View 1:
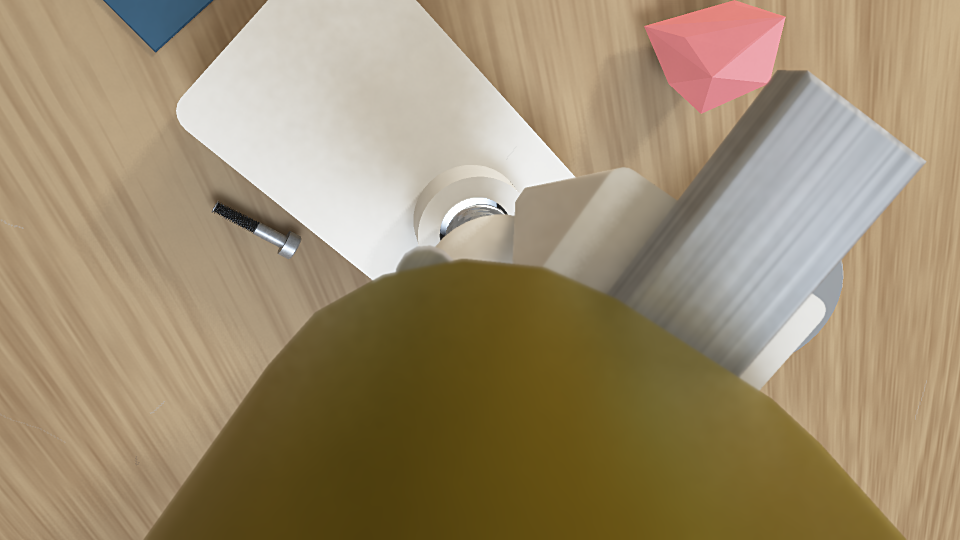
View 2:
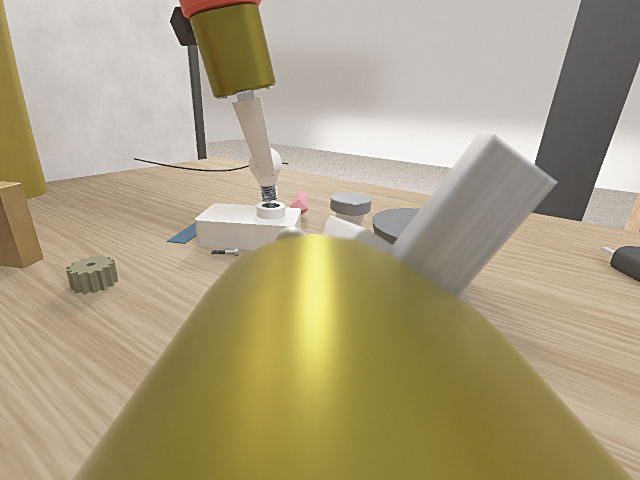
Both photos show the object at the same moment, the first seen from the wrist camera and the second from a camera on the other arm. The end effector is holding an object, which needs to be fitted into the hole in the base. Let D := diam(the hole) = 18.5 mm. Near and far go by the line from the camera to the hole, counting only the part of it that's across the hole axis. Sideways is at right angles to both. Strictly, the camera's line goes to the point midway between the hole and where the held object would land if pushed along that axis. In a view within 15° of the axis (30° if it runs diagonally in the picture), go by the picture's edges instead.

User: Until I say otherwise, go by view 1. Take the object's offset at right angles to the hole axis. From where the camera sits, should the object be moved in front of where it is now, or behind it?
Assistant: behind
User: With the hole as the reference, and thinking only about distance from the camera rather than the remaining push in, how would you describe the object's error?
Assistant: Closer to the camera than the target
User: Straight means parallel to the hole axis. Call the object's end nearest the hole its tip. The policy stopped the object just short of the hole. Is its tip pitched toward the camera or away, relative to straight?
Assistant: Its tip is pitched away from the camera.
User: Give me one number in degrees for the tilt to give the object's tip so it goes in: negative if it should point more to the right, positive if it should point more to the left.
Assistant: +3°
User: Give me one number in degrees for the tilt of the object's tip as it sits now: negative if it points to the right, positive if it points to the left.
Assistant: -3°
